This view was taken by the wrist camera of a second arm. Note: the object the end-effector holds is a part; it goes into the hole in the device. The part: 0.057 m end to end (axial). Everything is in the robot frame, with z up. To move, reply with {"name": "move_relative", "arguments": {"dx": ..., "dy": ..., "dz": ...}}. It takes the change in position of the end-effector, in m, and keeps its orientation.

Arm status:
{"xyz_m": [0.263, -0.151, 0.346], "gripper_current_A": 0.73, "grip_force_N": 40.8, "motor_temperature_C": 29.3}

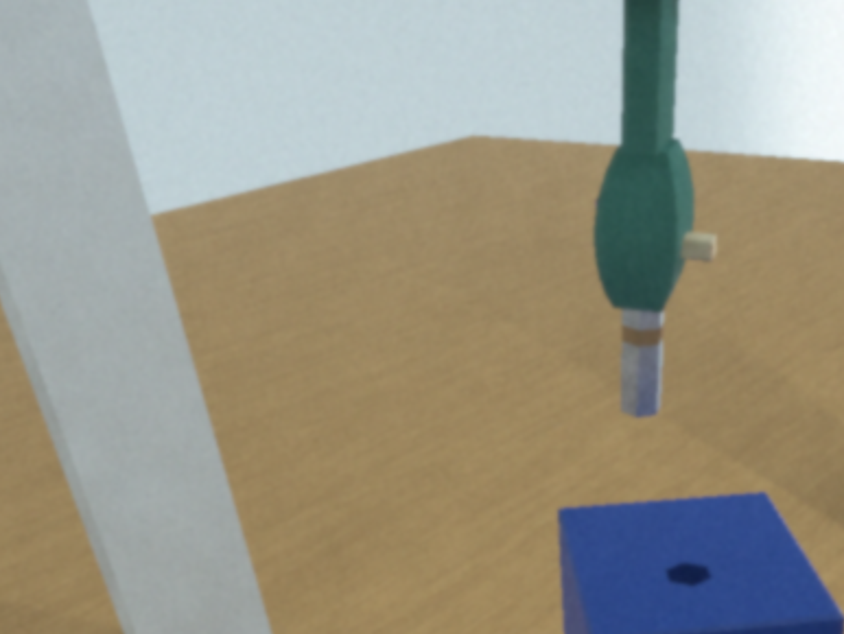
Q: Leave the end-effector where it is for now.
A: {"name": "move_relative", "arguments": {"dx": 0.000, "dy": 0.000, "dz": 0.000}}
